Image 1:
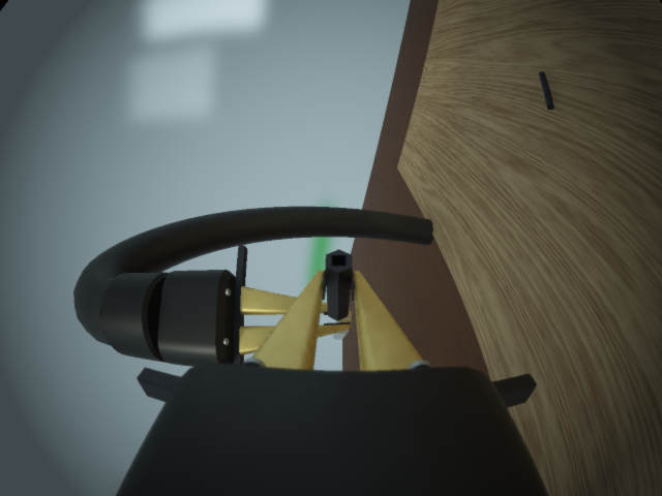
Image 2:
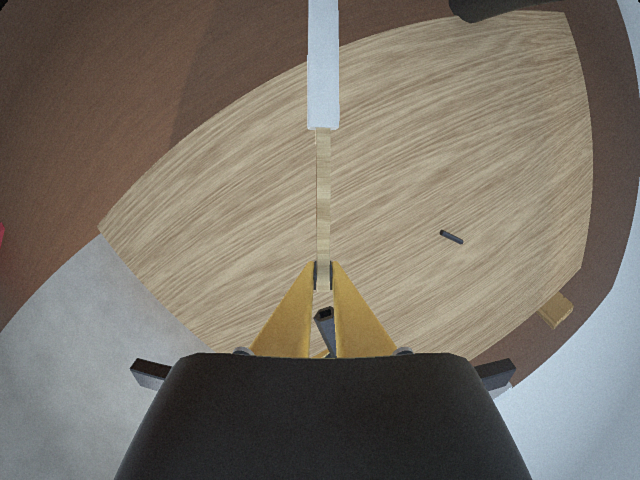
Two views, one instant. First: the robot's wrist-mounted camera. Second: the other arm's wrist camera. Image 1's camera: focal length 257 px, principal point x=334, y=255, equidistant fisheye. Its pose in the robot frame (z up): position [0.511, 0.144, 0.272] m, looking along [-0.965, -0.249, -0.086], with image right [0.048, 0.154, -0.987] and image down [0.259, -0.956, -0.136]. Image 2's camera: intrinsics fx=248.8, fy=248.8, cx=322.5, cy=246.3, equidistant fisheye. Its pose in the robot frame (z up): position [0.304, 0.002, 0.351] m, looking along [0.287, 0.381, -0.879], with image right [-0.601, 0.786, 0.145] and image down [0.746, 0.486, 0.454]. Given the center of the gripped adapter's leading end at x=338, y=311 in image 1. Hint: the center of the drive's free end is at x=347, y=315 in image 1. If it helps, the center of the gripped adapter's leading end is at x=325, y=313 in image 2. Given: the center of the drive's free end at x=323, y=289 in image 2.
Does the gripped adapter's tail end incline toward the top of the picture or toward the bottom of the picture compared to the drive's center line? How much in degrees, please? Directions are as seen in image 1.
up, 19.2°
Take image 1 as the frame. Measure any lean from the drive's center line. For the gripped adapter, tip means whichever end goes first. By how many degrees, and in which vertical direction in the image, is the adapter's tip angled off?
19.2° down
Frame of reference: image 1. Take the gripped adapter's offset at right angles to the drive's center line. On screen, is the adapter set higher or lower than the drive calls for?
higher
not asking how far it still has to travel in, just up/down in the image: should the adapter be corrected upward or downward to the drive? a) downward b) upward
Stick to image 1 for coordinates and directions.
a
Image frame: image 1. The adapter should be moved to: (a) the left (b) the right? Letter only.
b
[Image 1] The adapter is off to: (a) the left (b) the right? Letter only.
a
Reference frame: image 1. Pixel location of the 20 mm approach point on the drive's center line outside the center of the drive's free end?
x=349, y=310
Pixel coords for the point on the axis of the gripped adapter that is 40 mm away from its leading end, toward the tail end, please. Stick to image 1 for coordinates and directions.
x=338, y=272
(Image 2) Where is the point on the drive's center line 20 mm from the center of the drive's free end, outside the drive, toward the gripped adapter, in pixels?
x=323, y=318
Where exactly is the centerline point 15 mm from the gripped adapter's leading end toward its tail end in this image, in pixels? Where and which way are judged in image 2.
x=333, y=333
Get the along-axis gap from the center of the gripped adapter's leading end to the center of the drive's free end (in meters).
0.0120 m
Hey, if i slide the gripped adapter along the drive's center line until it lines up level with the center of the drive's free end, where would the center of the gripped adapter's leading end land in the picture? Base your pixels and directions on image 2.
x=325, y=295
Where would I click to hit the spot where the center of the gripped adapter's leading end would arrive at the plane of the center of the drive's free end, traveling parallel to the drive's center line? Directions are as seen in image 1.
x=337, y=314
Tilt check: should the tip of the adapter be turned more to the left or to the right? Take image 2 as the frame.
right
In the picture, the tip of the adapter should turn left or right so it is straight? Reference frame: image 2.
right
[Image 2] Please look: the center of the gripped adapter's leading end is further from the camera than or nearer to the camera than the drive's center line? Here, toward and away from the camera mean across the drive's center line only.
nearer
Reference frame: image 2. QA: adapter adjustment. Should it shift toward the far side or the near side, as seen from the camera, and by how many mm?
Far side, 6.4 mm
